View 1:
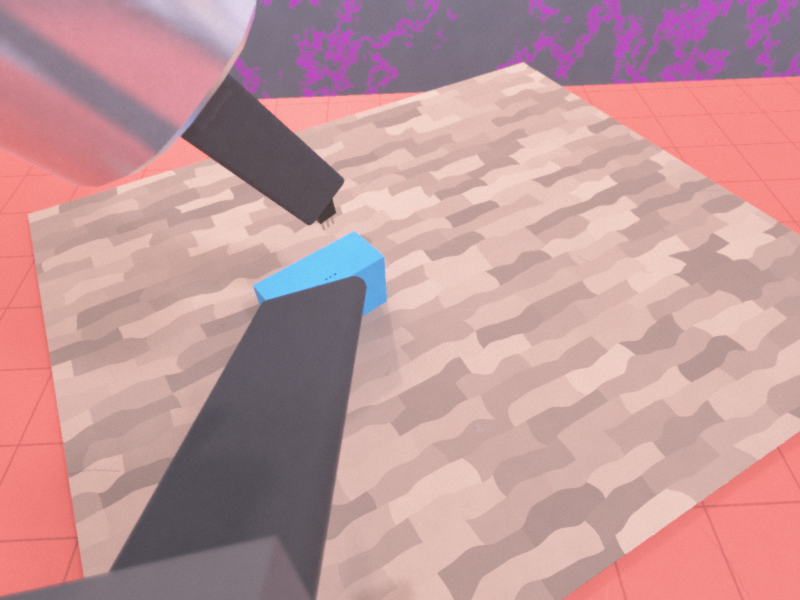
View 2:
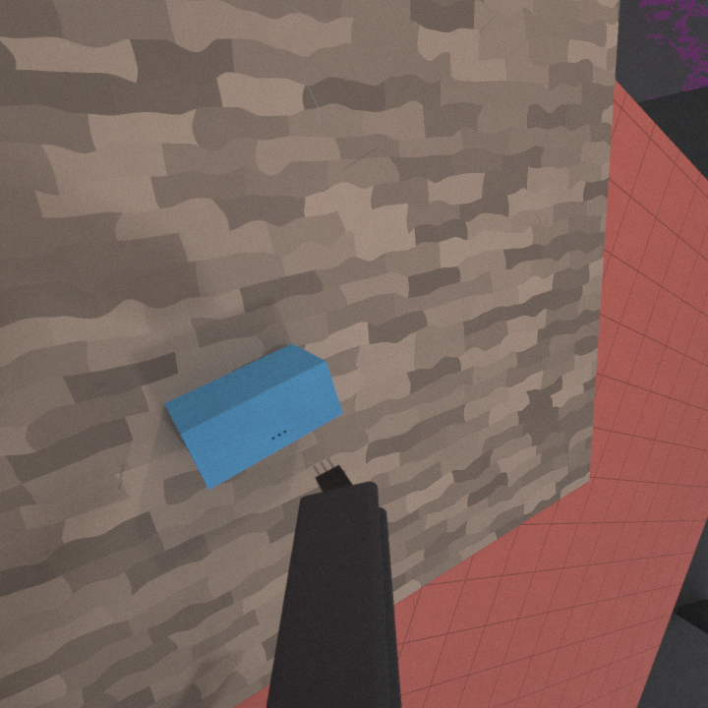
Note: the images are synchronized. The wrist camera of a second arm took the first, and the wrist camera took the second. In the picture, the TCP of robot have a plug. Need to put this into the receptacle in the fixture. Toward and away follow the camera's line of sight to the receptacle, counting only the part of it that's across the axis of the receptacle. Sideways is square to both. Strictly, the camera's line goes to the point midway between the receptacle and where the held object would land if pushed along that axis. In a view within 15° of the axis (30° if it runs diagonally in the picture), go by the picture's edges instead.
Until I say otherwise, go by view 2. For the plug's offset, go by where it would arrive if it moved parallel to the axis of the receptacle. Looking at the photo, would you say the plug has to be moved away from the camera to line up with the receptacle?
No
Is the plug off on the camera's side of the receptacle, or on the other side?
the other side
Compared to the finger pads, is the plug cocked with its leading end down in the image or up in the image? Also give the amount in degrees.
7 degrees up
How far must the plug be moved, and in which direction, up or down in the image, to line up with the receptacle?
3.1 mm down
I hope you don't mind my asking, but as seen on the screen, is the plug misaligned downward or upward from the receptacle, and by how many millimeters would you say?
Upward, 3.1 mm
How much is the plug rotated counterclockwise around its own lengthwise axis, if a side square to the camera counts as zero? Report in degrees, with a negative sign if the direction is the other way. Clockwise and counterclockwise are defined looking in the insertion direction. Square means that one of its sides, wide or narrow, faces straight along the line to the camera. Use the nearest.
-8
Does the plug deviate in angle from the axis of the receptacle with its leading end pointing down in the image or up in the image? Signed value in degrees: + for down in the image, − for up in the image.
-10
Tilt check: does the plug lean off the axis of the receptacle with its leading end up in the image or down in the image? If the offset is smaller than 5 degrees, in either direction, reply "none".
up
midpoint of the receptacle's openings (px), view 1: [330, 276]
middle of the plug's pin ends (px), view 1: [328, 226]
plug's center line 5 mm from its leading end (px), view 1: [326, 219]
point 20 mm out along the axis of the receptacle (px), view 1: [325, 245]
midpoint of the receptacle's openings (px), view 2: [279, 435]
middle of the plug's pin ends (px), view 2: [321, 462]
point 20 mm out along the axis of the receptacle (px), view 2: [301, 456]
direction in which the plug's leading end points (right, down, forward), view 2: [-0.42, -0.37, 0.83]
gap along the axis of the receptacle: 29.0 mm
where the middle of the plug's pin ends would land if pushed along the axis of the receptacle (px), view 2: [286, 431]
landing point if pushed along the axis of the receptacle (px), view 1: [336, 273]
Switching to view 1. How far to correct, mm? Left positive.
2.9 mm
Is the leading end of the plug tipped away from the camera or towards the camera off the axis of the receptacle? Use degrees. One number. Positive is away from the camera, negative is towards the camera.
9
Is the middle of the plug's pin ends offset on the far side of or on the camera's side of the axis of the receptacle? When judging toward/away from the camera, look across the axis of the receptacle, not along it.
far side
